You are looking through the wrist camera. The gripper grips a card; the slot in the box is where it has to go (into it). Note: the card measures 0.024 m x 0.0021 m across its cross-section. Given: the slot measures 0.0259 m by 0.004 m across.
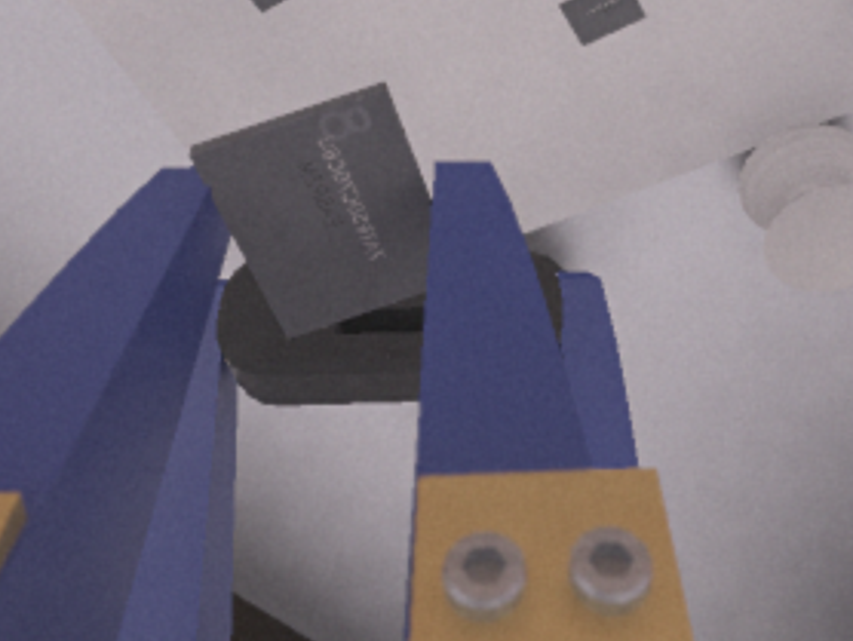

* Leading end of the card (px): (375, 304)
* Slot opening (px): (419, 319)
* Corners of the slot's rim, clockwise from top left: (336, 309), (501, 305), (502, 329), (334, 334)
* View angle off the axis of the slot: 22°
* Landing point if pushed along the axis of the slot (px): (385, 362)
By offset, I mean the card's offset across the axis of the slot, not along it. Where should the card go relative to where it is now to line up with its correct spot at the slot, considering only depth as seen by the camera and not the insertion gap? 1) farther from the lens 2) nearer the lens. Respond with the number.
1
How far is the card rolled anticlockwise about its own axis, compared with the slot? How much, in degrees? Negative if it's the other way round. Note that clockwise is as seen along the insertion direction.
12
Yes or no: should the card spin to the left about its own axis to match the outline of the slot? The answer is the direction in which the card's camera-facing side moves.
Yes
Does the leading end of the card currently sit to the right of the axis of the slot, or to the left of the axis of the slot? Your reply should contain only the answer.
Left
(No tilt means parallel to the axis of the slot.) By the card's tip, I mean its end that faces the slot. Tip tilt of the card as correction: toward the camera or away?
As correction, the tip should be tilted 24° away from the camera.
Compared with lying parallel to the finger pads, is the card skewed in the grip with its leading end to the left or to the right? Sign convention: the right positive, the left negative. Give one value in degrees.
15
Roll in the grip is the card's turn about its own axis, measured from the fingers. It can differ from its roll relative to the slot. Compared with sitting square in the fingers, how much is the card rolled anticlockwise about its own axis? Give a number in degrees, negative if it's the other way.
9
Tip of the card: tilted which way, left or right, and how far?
12° to the right
